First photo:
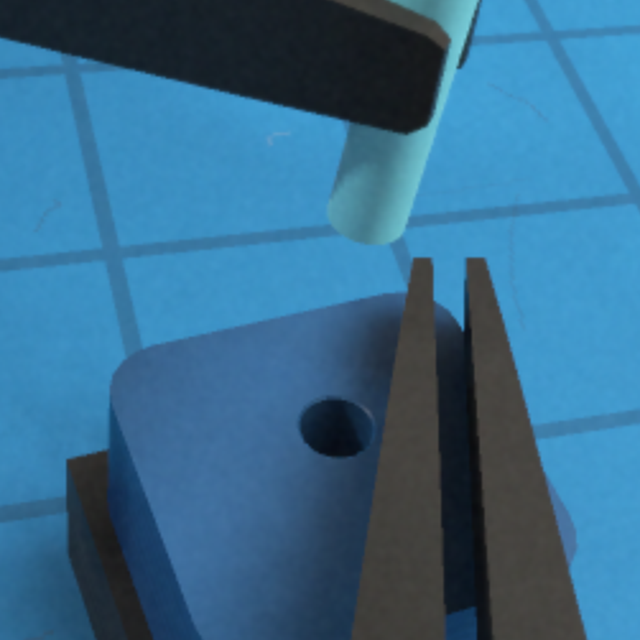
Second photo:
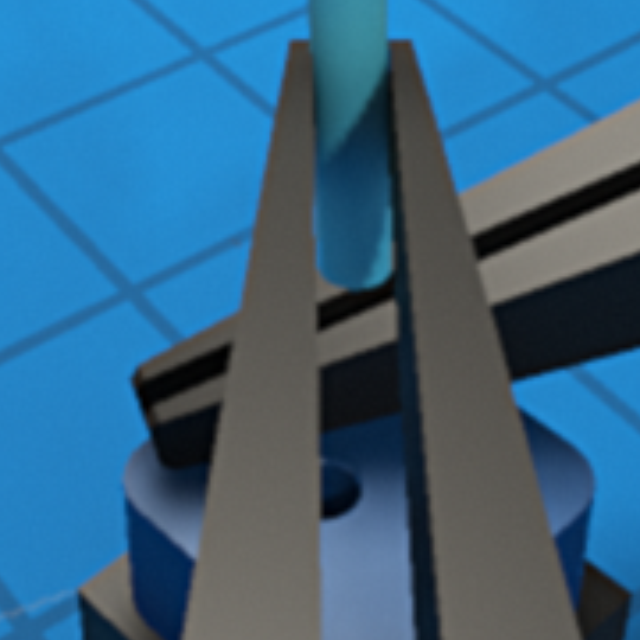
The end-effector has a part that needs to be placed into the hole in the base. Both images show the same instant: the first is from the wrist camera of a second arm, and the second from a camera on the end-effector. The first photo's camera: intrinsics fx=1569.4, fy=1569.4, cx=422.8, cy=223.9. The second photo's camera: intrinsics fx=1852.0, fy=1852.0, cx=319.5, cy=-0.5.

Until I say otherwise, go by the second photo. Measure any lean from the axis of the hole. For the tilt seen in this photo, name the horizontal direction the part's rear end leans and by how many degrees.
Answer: Left, 3°

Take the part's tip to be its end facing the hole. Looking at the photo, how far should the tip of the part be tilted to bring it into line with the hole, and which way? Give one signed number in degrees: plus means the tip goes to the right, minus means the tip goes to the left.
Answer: -3°

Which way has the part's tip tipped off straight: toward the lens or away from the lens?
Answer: Toward the lens, by 4°.

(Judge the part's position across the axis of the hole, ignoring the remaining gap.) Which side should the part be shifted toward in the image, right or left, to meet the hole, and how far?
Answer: Left, 3.0 mm

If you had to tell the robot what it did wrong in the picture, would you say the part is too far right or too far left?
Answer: I'd say it's too far right.

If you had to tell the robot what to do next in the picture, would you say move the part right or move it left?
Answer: I'd say move it left.
